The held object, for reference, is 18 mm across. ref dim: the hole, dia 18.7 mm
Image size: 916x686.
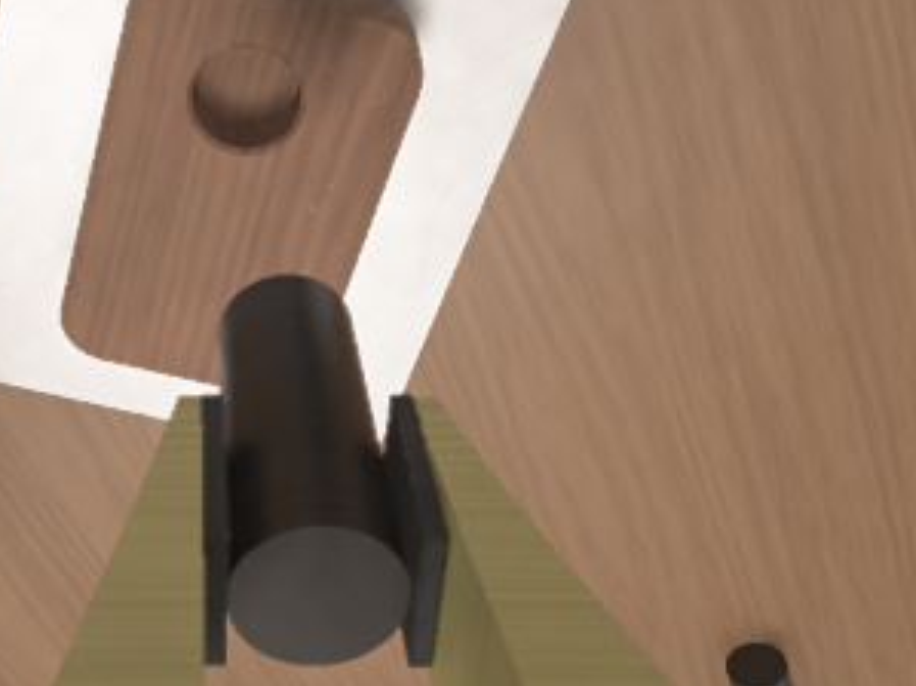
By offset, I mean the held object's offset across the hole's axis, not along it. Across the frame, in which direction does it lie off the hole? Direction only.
right
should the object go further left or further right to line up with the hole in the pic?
further left
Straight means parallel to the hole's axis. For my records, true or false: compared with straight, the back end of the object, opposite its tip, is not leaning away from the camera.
True
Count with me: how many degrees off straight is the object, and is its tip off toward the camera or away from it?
4 degrees, away from the camera.
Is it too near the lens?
No
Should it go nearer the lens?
Yes
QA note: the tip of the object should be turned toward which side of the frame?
Right
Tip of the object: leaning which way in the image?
Left
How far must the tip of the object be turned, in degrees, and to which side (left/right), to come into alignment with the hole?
3 degrees, right
